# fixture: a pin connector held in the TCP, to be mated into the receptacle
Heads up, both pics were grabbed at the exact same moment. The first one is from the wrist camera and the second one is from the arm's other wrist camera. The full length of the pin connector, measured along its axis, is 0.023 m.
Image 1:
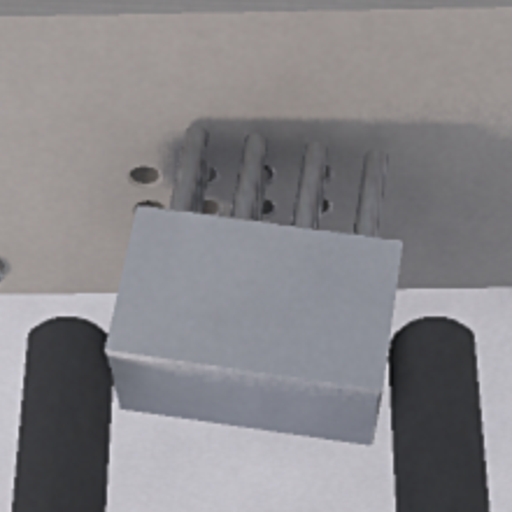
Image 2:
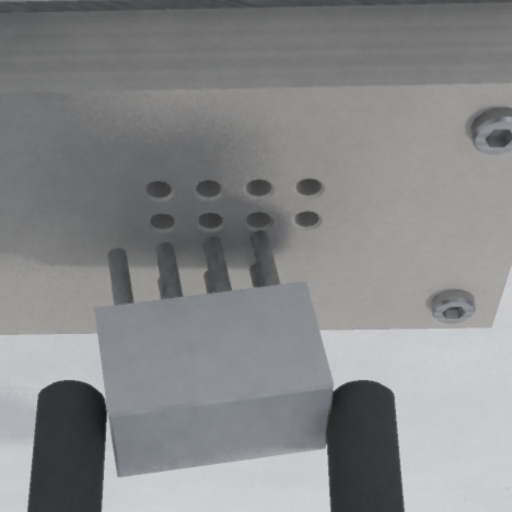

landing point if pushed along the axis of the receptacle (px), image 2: (189, 248)
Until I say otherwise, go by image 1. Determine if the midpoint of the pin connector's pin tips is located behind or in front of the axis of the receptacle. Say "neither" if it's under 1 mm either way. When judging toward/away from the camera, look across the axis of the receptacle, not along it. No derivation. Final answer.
in front
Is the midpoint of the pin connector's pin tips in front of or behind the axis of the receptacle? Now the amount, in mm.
in front, 7.0 mm
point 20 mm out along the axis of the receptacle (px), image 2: (235, 370)
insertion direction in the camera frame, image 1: [0.00, -0.86, 0.50]
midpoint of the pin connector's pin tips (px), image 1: (286, 160)
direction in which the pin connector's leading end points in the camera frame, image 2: [-0.16, -0.81, 0.57]
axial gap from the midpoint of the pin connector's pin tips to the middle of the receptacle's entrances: 1.8 mm
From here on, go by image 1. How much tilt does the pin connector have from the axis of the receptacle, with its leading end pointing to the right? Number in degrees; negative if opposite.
9.1
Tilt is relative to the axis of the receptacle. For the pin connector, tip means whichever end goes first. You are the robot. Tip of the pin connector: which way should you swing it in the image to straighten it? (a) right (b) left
b
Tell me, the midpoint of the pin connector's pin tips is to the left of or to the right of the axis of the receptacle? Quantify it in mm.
right, 4.8 mm
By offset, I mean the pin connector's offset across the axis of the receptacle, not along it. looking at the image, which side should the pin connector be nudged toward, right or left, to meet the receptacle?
left
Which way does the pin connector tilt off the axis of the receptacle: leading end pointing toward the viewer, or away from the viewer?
toward
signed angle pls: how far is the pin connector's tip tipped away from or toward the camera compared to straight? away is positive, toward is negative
-5.0°
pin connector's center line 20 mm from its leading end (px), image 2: (218, 411)
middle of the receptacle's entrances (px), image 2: (234, 206)
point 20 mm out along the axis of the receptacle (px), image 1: (229, 387)
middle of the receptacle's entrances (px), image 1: (231, 193)
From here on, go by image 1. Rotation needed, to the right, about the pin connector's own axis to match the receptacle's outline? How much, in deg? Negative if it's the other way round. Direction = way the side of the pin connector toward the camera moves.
-1.5
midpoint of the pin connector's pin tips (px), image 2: (189, 261)
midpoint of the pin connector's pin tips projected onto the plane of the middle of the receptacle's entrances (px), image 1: (286, 144)
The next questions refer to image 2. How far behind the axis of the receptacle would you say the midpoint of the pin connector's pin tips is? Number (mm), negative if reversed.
7.1
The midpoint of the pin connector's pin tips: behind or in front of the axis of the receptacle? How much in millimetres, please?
behind, 7.1 mm
